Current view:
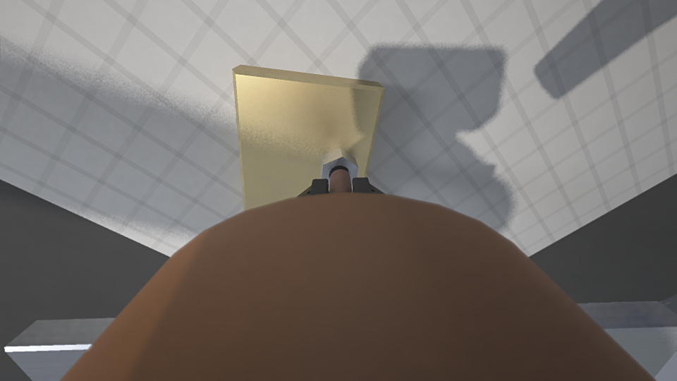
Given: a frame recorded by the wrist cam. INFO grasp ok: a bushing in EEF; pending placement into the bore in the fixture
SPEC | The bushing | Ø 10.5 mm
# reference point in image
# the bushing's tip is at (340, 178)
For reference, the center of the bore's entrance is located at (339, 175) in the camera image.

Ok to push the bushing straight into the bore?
No. Swing the bushing's tail end 4 degrees to the right and 8 degrees further from the camera, pivoting on its tip. Shift the bushing 0.9 mm further from the camera. Then guide it straight in.

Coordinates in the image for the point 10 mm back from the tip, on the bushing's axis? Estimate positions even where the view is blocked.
(340, 187)

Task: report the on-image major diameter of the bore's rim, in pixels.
21

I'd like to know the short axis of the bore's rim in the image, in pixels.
18

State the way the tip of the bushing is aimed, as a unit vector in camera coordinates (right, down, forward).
[-0.01, -0.42, 0.91]

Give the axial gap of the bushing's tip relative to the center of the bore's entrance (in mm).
5.5

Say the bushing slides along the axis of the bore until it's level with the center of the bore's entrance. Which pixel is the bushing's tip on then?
(339, 173)
